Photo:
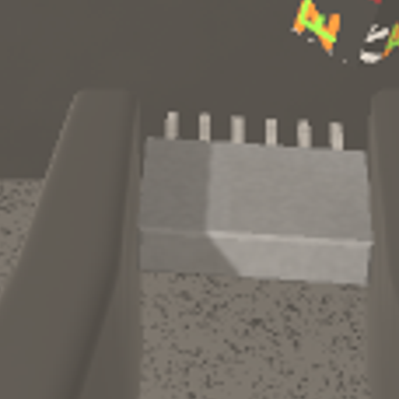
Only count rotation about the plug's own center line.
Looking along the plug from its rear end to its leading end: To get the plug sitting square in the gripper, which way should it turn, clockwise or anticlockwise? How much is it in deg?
Anticlockwise, 4°
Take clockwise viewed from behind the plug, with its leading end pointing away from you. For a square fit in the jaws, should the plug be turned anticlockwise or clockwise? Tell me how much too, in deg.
Anticlockwise, 4°
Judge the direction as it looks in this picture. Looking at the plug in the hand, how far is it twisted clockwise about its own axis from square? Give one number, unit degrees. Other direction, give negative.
4
